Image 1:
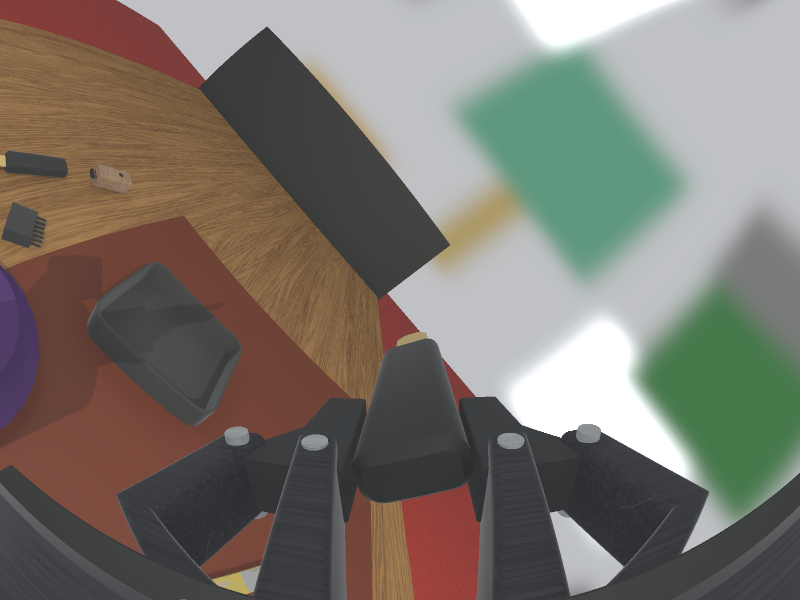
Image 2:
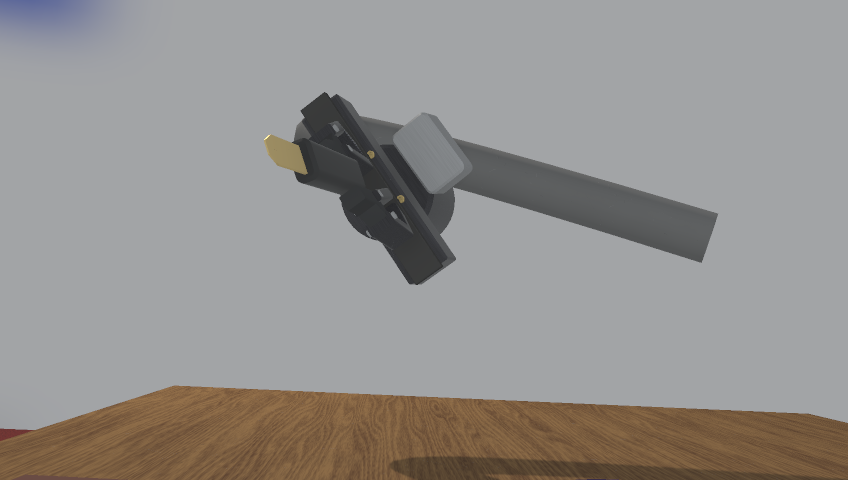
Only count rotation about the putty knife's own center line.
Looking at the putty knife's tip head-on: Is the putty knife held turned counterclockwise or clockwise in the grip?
clockwise
